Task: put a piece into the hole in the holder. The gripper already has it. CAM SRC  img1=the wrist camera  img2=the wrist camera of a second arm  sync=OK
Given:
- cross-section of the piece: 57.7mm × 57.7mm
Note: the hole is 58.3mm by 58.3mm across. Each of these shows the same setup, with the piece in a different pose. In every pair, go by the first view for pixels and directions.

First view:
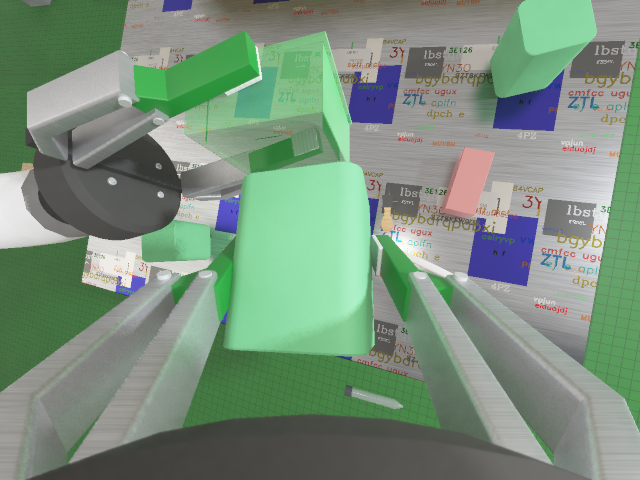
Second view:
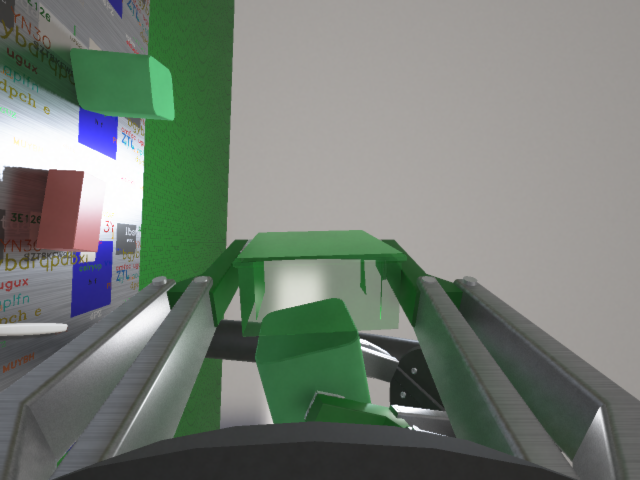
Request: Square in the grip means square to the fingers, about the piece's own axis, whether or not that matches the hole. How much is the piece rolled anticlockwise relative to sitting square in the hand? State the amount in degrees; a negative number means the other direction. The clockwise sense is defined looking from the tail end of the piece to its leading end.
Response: +16

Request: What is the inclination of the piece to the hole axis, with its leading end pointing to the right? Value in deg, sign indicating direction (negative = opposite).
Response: +2

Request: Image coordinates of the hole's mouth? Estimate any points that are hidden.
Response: [279, 155]

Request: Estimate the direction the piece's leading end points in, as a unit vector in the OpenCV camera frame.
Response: [0.02, -0.96, 0.29]

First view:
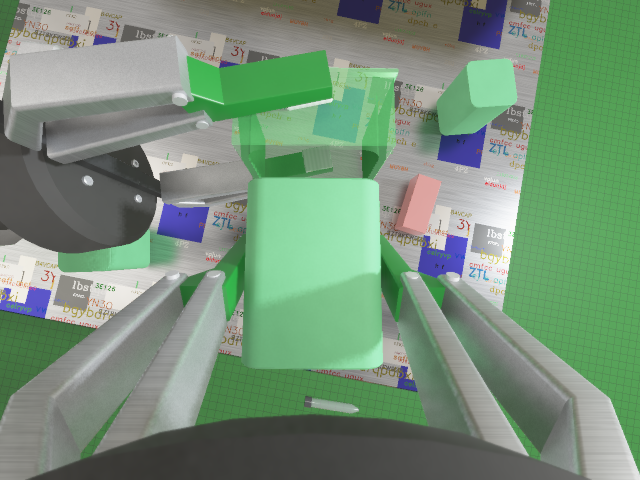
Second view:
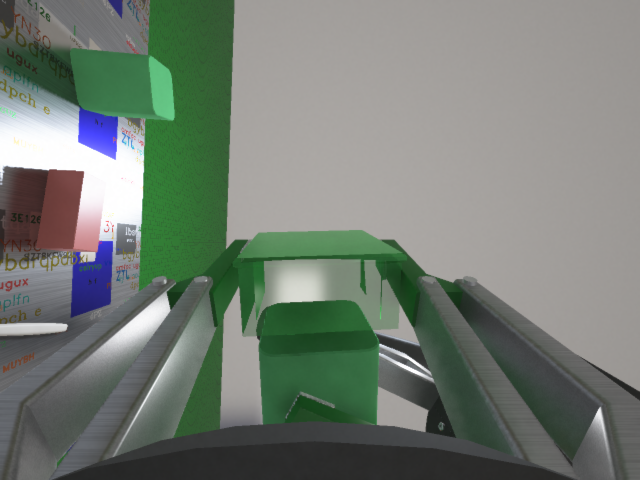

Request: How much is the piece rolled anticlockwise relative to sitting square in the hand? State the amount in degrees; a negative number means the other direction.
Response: 0

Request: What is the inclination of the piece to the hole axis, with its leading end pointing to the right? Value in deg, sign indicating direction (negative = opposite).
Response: 0

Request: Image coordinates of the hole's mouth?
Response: [313, 174]

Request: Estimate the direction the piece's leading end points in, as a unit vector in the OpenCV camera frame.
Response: [0.01, -0.99, 0.12]

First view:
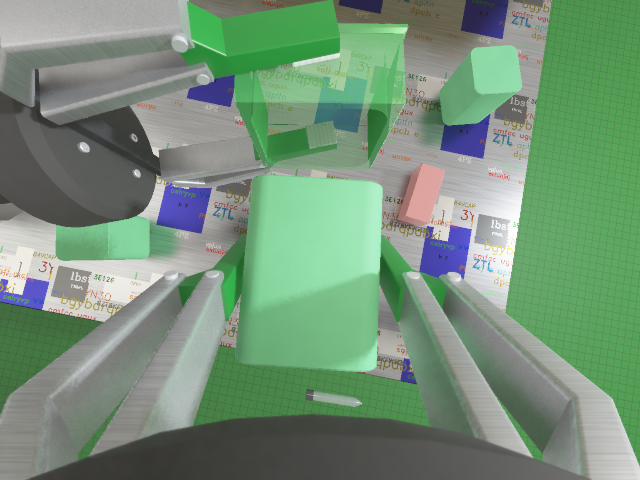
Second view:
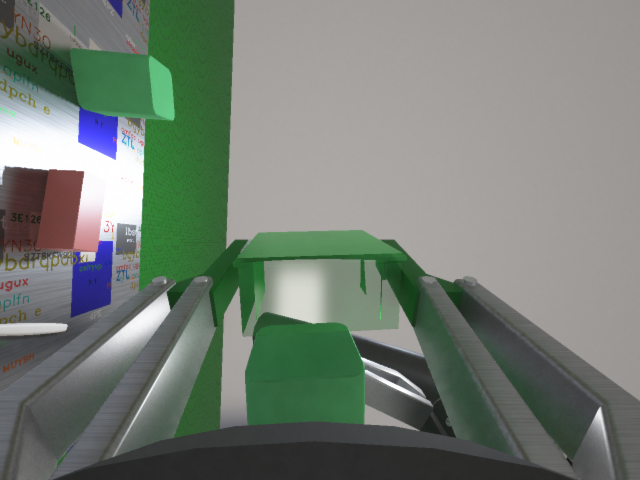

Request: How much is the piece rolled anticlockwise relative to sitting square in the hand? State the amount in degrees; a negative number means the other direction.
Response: 0

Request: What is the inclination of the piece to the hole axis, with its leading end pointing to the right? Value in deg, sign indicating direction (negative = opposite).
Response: +3

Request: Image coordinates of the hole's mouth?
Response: [318, 143]

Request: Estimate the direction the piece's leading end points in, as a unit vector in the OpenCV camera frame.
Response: [0.06, -0.99, 0.13]

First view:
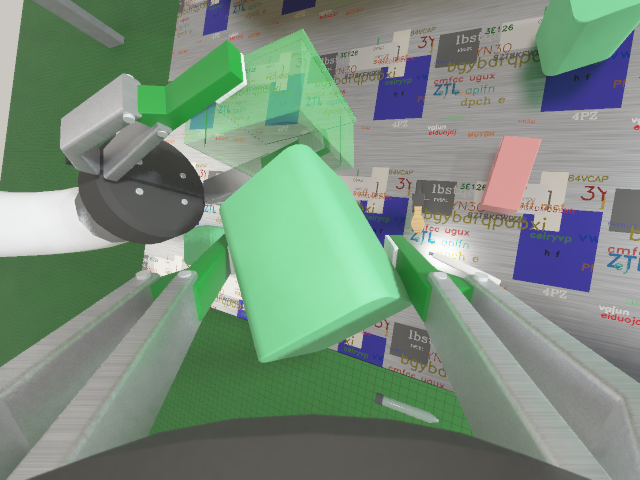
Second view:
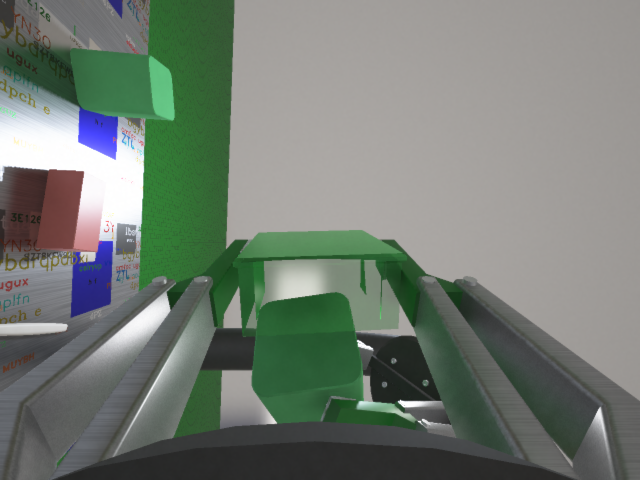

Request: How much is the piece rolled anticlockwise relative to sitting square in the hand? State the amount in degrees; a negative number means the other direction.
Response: +33

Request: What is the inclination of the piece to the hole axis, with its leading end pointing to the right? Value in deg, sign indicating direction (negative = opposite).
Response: -19

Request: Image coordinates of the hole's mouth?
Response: [277, 157]

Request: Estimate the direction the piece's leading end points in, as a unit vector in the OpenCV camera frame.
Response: [-0.36, -0.81, 0.46]
